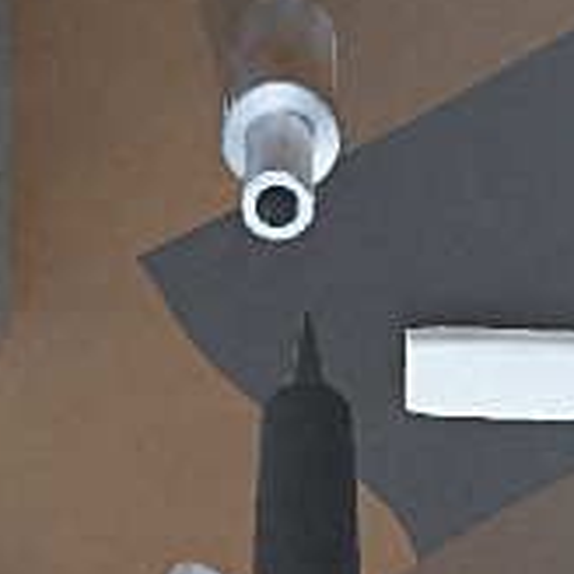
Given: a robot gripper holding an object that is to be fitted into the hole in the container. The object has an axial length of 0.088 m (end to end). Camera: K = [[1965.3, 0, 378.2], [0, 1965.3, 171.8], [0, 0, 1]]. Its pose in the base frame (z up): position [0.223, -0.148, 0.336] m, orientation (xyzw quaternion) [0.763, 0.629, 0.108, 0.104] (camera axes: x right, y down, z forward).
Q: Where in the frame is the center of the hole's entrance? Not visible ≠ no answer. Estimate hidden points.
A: (277, 206)
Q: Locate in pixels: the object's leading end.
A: (307, 316)
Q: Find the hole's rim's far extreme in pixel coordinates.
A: (276, 227)
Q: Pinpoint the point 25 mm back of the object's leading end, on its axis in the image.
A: (307, 407)
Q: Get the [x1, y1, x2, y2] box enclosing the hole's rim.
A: [254, 185, 300, 227]
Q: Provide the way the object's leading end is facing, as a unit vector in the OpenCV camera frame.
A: [-0.03, -0.30, 0.95]
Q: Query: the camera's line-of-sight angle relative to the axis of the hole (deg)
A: 18
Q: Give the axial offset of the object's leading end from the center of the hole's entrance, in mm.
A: 35.7
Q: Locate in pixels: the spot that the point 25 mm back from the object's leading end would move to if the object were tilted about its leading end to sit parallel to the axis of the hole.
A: (307, 407)
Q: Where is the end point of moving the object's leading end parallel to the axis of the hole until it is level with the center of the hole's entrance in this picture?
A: (307, 216)
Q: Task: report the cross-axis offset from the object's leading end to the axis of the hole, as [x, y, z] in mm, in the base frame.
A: [-2.1, -3.6, 0.0]
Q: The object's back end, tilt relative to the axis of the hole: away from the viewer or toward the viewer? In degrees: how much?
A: 0°
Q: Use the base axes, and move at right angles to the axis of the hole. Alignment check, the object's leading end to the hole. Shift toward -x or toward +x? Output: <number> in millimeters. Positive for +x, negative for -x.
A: -2.1
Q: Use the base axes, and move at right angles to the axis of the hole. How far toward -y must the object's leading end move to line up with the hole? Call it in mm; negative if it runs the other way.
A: +3.6
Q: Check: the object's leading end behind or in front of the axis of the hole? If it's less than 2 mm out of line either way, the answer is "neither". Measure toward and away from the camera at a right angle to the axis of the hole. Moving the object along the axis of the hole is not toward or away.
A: neither
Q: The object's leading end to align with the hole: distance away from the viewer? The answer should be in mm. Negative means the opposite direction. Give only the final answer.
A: -1.2
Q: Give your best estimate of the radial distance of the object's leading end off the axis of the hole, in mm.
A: 4.1
